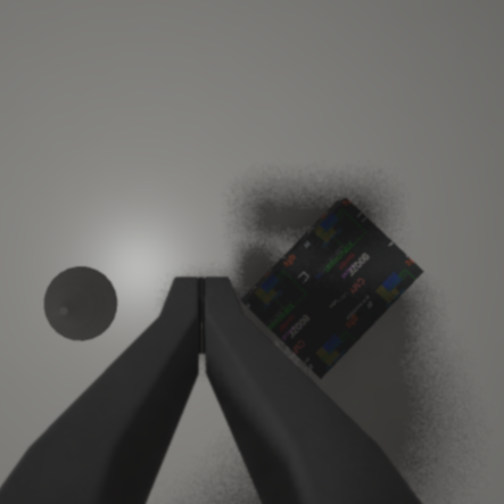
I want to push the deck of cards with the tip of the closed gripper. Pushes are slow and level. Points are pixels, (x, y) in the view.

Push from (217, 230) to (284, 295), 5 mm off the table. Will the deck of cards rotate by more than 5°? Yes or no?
Yes
